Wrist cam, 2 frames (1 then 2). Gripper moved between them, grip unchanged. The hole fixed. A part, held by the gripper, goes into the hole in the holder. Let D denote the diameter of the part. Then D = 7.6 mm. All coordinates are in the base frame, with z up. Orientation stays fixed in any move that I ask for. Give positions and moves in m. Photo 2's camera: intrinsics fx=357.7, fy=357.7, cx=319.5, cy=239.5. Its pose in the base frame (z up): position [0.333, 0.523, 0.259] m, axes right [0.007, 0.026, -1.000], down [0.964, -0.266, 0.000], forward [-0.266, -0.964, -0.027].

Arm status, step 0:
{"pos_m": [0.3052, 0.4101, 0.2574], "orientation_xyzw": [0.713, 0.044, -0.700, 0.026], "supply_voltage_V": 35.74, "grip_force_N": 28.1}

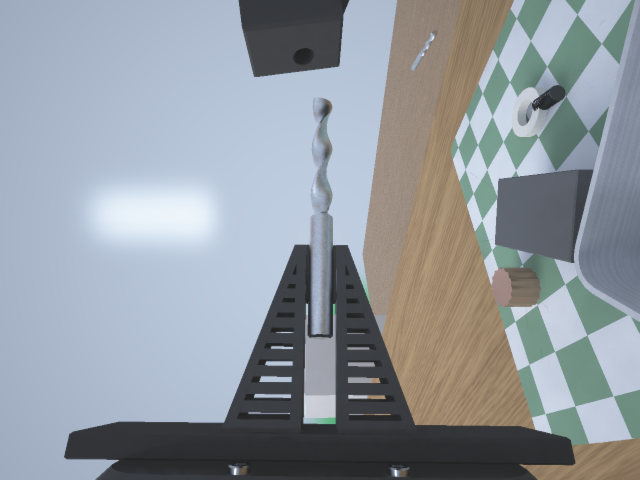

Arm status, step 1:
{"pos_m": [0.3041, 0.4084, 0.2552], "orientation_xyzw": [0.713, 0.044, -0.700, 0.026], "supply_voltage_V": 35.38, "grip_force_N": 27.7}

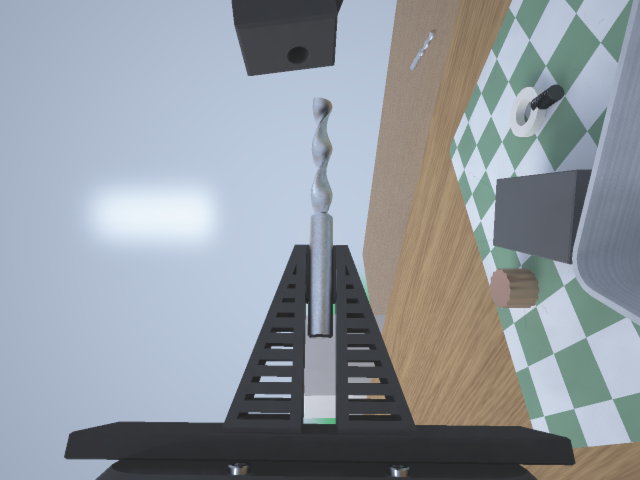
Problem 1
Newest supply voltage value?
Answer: 35.38 V
